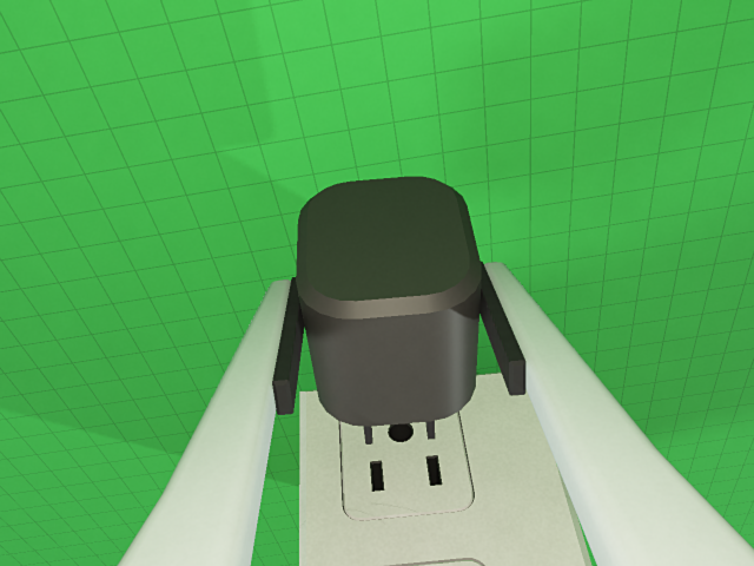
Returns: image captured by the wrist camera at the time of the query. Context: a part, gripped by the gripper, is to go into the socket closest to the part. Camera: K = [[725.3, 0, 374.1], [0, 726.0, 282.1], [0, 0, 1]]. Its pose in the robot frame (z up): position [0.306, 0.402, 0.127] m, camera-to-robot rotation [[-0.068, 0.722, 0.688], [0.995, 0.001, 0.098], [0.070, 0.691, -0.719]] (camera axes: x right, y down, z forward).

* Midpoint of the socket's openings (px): (403,453)
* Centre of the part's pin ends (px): (397,409)
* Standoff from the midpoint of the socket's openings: 15.9 mm
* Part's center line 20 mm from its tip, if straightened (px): (392,348)
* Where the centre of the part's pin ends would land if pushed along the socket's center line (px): (400,451)
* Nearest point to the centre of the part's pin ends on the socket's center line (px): (400,411)
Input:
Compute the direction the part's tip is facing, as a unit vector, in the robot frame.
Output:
[0.99, 0.13, 0.00]
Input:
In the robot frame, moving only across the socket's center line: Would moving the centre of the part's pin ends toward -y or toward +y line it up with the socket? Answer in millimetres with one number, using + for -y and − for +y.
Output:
-0.6
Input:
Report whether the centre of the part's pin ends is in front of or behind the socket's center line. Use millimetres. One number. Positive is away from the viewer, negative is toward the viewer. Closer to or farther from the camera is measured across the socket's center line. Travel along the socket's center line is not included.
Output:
0.6
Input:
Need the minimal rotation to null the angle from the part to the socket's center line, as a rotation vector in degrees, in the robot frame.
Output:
[0, 0, 0]
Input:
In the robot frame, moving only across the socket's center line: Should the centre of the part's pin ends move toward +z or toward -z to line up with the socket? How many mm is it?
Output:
0.6 mm +z
